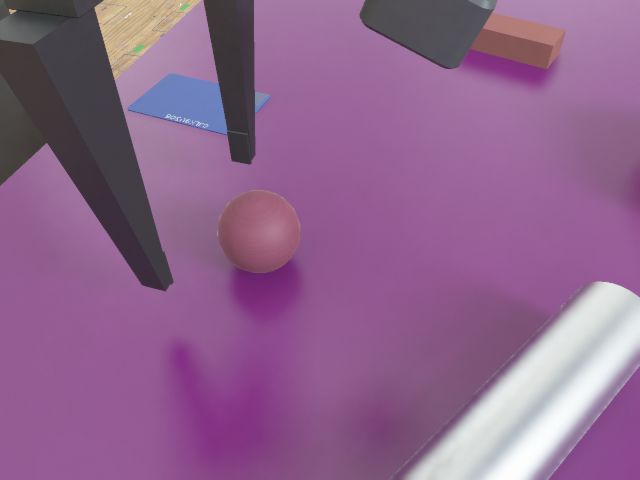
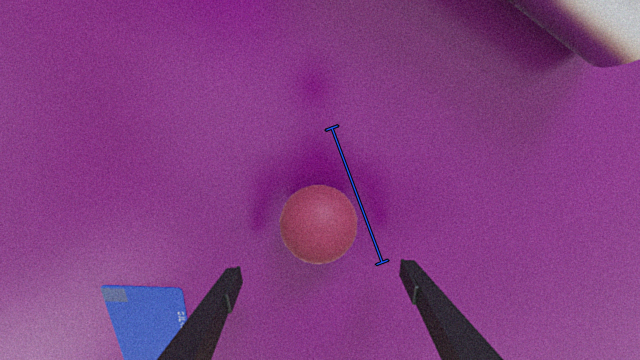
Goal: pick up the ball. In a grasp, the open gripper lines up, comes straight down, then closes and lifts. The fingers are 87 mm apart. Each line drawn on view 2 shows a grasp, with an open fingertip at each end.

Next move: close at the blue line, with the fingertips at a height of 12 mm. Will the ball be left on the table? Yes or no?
Yes

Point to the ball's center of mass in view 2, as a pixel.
[318, 223]
